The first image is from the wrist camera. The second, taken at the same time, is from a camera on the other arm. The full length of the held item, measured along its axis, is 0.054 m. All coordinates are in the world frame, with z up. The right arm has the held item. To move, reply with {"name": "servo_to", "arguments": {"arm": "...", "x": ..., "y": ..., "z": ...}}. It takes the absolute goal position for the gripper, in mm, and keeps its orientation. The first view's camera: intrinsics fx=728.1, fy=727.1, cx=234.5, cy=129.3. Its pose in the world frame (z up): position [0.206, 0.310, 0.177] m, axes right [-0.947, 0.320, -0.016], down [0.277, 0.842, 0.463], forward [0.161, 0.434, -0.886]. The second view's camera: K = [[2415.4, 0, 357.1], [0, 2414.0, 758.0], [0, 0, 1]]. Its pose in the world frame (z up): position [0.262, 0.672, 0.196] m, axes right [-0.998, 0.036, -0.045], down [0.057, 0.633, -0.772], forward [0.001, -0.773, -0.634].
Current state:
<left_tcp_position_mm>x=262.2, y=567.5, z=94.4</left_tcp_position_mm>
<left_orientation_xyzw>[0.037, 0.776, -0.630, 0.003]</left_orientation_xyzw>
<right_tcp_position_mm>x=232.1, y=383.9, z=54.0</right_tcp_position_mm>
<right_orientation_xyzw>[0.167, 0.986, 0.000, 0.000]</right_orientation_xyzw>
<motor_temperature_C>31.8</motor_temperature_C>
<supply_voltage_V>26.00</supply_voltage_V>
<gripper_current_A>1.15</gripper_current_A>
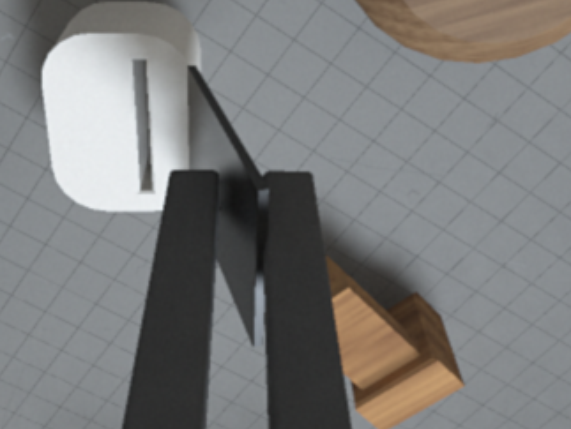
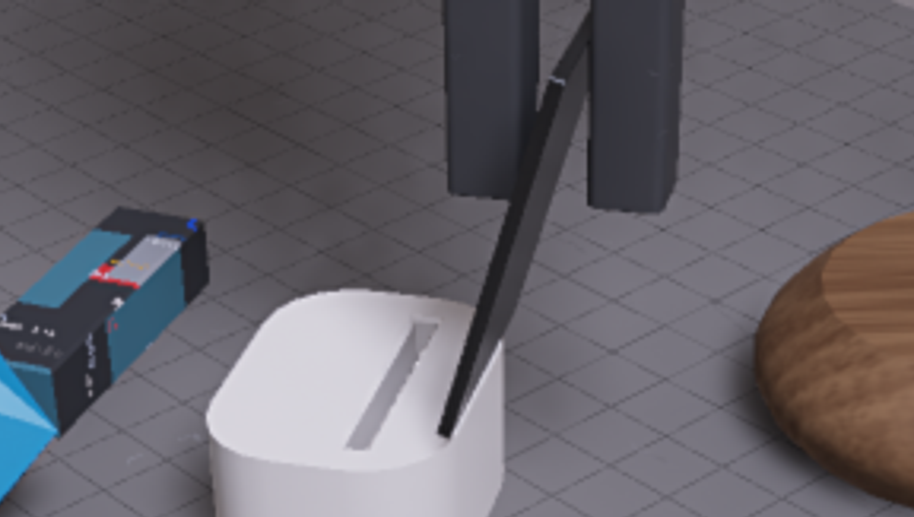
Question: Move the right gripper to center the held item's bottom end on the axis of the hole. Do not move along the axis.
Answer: {"name": "servo_to", "arguments": {"arm": "right", "x": 243.7, "y": 380.5, "z": 54.0}}

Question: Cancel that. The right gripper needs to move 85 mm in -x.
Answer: {"name": "servo_to", "arguments": {"arm": "right", "x": 147.1, "y": 383.9, "z": 54.0}}
